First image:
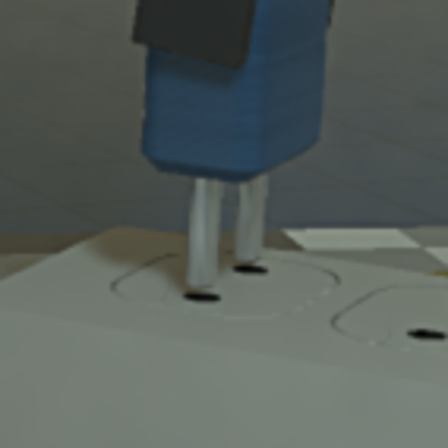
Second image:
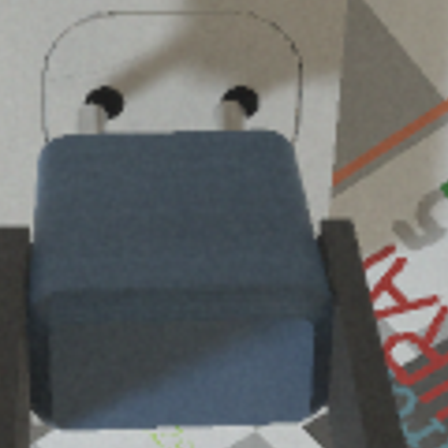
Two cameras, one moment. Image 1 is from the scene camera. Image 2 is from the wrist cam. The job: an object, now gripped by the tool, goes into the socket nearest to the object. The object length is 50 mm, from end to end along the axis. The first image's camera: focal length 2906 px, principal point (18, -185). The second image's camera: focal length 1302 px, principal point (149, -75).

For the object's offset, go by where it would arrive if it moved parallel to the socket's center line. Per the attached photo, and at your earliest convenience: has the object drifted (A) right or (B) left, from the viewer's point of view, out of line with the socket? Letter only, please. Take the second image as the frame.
B
